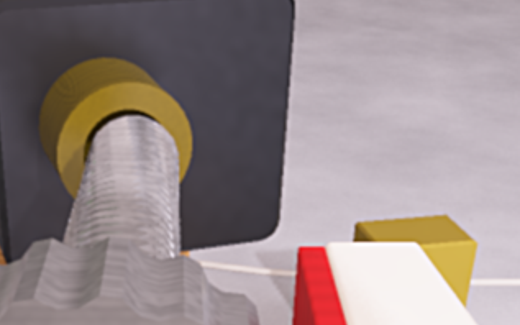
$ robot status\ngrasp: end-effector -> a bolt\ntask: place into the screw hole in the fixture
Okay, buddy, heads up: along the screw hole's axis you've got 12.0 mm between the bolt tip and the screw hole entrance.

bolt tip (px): [133, 158]
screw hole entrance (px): [125, 151]
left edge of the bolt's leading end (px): [90, 159]
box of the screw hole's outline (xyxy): [83, 109, 167, 192]
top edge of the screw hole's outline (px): [124, 109]
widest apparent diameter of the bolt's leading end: 87 px
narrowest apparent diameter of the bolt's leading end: 84 px
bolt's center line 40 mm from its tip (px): [117, 281]
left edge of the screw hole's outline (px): [83, 156]
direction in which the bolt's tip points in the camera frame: [0.00, -0.45, 0.89]
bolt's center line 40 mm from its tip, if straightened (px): [246, 300]
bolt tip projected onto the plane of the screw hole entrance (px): [110, 128]

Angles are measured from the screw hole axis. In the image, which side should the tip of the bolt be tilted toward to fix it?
Left

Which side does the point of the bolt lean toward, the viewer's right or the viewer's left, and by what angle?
The viewer's right, 18°

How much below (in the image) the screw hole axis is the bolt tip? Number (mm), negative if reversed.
-4

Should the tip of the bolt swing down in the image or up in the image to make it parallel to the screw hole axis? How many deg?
up, 4°

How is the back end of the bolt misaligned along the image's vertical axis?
Tilted up
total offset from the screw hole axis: 4 mm
